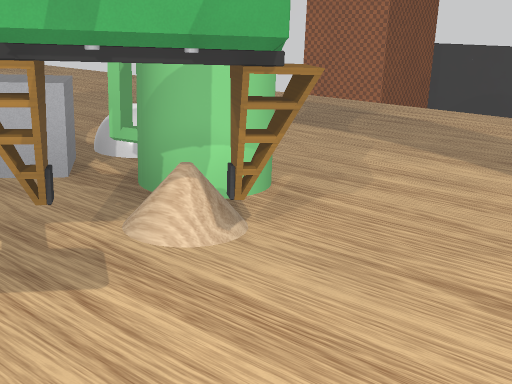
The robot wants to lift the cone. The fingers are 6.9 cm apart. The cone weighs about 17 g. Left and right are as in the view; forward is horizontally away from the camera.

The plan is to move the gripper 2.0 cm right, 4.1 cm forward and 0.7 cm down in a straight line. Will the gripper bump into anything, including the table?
No.
